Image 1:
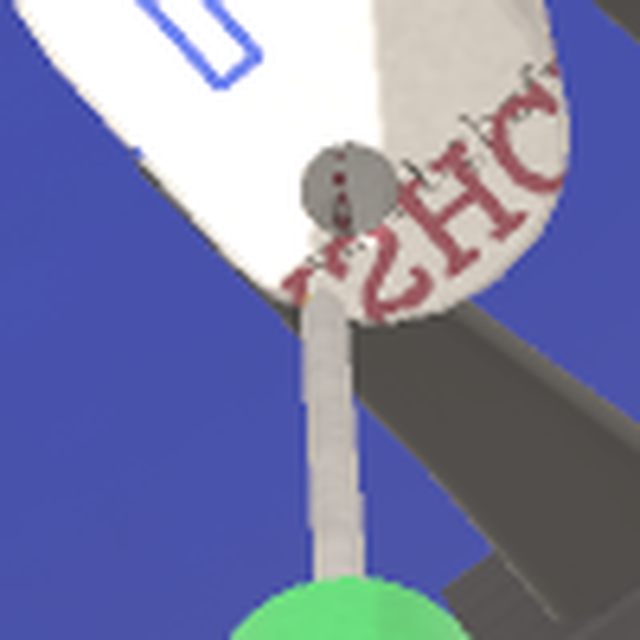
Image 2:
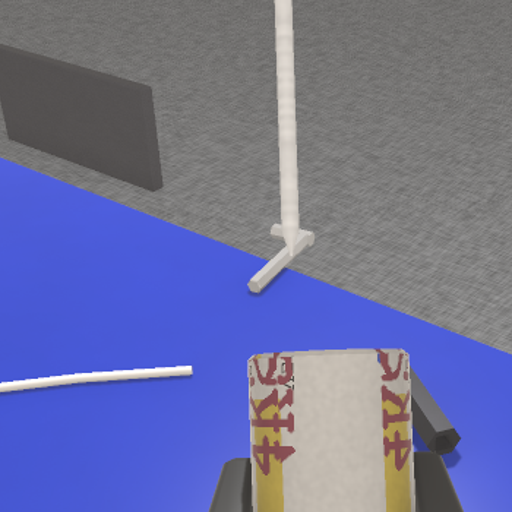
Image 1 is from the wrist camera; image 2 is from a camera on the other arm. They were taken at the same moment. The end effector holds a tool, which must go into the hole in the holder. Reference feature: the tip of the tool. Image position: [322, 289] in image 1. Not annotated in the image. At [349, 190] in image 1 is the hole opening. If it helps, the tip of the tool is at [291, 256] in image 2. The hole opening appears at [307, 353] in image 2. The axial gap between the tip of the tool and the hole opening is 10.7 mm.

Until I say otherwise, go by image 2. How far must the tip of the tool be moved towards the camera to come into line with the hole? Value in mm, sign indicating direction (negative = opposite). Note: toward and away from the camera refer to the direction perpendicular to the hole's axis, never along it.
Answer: 1

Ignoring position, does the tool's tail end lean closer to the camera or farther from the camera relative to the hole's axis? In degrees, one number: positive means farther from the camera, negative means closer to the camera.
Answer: 1

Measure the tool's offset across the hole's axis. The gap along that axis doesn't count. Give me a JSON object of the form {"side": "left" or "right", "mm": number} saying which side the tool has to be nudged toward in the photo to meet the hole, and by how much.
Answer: {"side": "right", "mm": 1}

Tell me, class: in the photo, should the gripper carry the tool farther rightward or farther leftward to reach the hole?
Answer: It should carry it farther rightward.

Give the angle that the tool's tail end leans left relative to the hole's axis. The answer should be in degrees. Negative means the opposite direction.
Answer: 0
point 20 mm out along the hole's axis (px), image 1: [364, 372]
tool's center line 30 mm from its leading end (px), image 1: [342, 603]
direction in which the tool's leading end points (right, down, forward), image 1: [-0.01, -0.54, 0.84]
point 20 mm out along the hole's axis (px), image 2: [300, 169]
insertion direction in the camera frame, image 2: [0.04, 1.00, -0.06]
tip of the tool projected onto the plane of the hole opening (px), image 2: [294, 354]
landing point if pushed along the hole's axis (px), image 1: [316, 196]

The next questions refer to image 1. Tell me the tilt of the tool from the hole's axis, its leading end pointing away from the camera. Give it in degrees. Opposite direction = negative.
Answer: 1

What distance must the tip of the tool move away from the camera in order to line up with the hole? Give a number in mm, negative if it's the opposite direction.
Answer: 0
